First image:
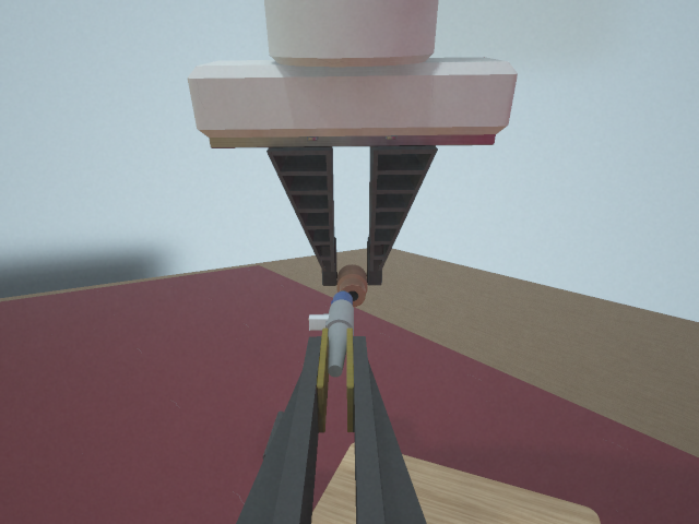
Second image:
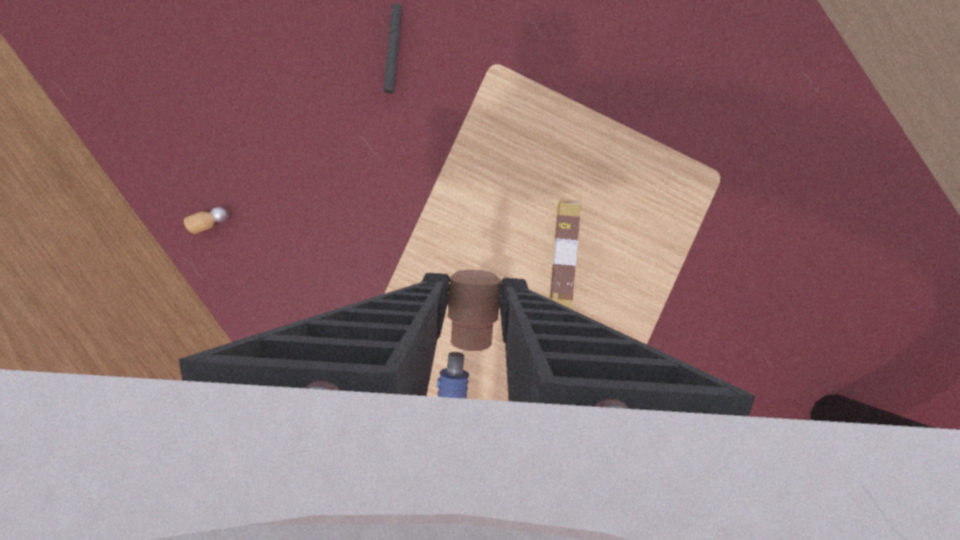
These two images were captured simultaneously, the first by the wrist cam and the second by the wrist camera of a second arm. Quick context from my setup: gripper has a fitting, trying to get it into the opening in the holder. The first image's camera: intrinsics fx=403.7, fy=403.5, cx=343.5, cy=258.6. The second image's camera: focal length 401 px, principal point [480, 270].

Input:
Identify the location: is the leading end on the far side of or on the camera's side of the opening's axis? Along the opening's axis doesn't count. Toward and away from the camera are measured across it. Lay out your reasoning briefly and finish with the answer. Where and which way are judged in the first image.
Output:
The first image: leading end at [343, 294], opening at [352, 296]
The second image: leading end at [456, 354], opening at [471, 343]
Let g be the gap along the axis, d the offset away from the first image's camera, and s the offset to the right in the first image
s ≈ -4.6 mm
In the first image it looks -0.8 mm out along the axis: 0.47 g + 0.88 d + 0.02 s = -0.8
In the second image it looks 3.7 mm out along the axis: 0.94 g - 0.35 d = 3.7
Solving: g = 3.0 mm, d = -2.4 mm
Answer: Camera's side
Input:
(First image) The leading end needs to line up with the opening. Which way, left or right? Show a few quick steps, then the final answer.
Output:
Leading end at [343, 294], opening at [352, 296]
Gap along the axis ≈ 3.0 mm
Pushed straight in, it lands at [343, 292]
Its miss has a component of 8.9 px left
Scale that way ≈ 1.91 px/mm
Offset = 8.9 / 1.91 = 4.7 mm
Answer: Right
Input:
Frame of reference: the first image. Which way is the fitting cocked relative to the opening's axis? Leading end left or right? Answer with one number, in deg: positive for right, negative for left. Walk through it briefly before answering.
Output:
Leading end at [343, 294]
50 mm back along its center line: [337, 348]
If it were straight, that would be at [342, 353]
The difference has a component of 4.9 px left
At about 2.5 px/mm, that's 4.9 / 2.5 = 2.0 mm
Its tail end leans asin(2.0 / 50) = 2° that way, so its leading end points right
Answer: 2
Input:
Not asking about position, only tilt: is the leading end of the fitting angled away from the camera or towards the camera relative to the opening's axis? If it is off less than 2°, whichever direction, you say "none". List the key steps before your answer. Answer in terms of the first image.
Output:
If it were straight, the fitting would be seen about 28° from end-on
It's seen about 25° from end-on
Its tail end leans 28 - 25 = 3° towards the camera, so its leading end points away from the camera
Answer: Away
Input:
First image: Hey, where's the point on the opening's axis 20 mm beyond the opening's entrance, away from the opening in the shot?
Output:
[353, 316]
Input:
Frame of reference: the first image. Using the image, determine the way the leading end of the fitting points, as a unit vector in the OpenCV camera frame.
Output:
[0.05, -0.35, 0.94]
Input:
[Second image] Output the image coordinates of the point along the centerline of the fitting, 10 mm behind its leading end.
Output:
[453, 382]
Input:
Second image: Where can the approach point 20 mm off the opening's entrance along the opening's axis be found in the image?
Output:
[467, 399]
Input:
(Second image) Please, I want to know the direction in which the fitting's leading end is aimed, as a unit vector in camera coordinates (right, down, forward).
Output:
[0.11, -0.99, -0.13]
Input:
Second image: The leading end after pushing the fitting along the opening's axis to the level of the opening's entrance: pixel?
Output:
[457, 345]
